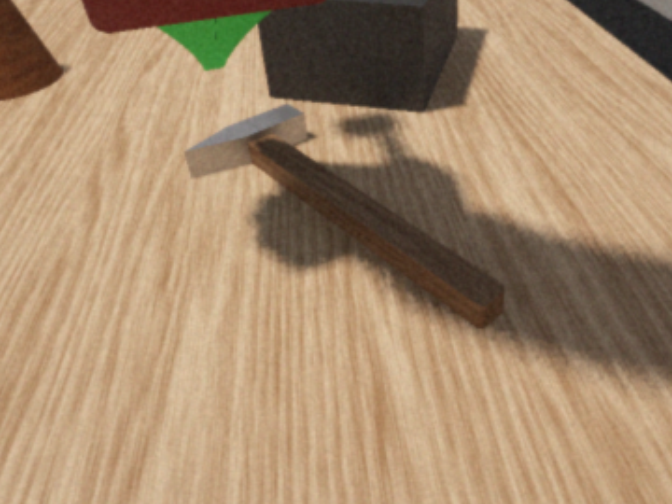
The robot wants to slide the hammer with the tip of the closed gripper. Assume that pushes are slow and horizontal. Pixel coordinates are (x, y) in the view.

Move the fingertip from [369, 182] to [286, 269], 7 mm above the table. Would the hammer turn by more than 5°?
Yes
